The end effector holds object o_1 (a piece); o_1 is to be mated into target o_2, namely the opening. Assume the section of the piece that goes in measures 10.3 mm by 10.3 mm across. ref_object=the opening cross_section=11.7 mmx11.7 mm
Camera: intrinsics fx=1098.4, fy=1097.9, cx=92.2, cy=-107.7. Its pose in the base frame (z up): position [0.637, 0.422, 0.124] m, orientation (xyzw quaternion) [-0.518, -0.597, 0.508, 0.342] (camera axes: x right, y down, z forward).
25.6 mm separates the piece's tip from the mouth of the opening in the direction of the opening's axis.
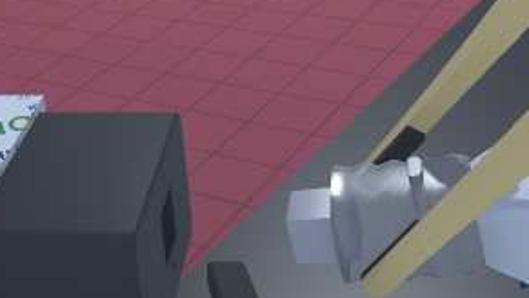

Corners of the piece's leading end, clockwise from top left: (290, 193), (300, 232), (296, 262), (285, 221)
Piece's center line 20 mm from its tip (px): (393, 219)
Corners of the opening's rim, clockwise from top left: (170, 187), (176, 235), (167, 267), (161, 217)
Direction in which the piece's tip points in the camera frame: [-0.93, 0.18, 0.33]
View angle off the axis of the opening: 79 degrees
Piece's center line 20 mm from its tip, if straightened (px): (395, 229)
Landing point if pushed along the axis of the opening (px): (169, 224)
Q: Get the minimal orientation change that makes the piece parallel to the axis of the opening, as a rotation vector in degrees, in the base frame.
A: [-8, 0, 3]
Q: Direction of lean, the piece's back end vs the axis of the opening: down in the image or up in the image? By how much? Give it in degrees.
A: 6 degrees up
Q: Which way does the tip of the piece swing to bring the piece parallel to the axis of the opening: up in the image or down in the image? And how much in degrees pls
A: 6 degrees up
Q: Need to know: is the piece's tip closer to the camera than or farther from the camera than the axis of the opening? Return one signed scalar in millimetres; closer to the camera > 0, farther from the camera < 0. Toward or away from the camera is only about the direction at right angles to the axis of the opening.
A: -0.6
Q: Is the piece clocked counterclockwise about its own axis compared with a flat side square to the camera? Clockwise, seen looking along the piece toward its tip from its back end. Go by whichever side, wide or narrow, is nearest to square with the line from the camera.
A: Yes
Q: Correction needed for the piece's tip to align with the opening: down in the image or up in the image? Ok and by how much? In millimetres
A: 0.4 mm down
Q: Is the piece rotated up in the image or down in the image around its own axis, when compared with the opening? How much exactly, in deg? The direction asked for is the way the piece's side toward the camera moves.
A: 4 degrees down
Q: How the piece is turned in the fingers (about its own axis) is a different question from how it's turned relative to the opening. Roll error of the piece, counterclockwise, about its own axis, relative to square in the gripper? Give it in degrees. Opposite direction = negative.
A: -10
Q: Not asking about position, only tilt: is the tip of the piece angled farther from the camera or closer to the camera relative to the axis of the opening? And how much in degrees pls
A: 7 degrees farther
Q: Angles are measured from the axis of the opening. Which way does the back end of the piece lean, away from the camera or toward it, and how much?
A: Toward the camera, 7 degrees.
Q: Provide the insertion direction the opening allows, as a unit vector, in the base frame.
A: [0.00, -1.00, 0.00]
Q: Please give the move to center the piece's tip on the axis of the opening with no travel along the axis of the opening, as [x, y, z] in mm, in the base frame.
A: [0.7, 0.0, 0.0]
